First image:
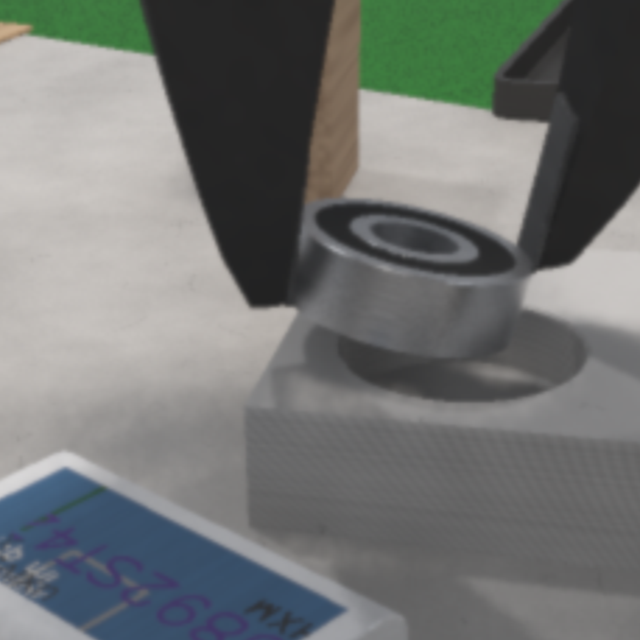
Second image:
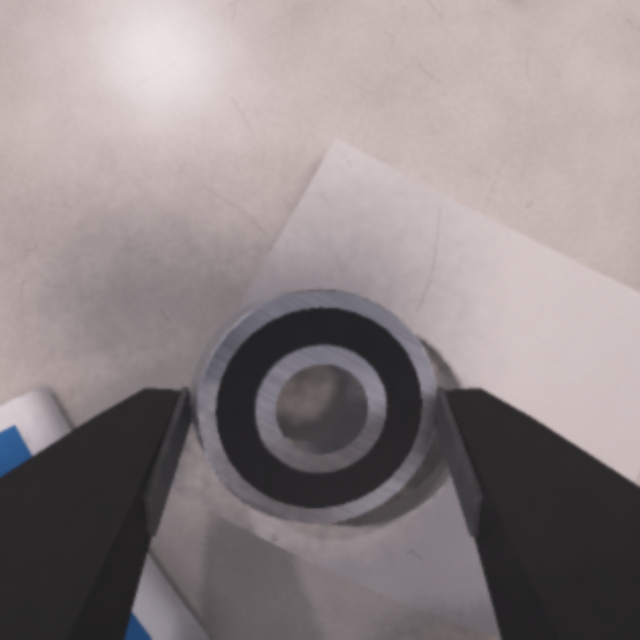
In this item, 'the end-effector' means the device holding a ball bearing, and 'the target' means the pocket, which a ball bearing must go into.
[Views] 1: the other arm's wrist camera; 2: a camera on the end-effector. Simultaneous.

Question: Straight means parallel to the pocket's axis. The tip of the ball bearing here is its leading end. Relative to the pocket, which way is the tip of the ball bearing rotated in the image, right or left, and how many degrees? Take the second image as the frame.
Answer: Left, 14 degrees

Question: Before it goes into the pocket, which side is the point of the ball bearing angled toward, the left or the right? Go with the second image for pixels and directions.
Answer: It's angled toward the left.

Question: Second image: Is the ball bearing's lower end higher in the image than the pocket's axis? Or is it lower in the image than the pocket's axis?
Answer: Higher

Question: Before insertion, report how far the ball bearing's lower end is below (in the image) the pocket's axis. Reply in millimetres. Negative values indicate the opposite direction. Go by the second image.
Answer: -6.1
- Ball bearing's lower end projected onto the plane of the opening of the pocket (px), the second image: [304, 396]
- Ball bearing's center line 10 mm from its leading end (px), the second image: [318, 407]
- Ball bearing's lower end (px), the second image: [304, 400]
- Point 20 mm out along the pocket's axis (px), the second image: [365, 446]
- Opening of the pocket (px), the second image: [358, 426]
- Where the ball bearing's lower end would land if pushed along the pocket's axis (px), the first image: [395, 339]
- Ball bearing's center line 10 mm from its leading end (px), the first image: [410, 254]
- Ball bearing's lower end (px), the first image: [395, 308]
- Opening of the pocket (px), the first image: [462, 345]

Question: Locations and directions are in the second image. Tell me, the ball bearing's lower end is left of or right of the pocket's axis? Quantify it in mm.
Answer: 9.9 mm left

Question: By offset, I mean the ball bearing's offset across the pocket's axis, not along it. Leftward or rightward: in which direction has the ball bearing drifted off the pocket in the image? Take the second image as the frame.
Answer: Leftward
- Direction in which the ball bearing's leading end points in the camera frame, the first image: [-0.17, 0.88, 0.43]
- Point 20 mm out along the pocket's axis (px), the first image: [466, 236]
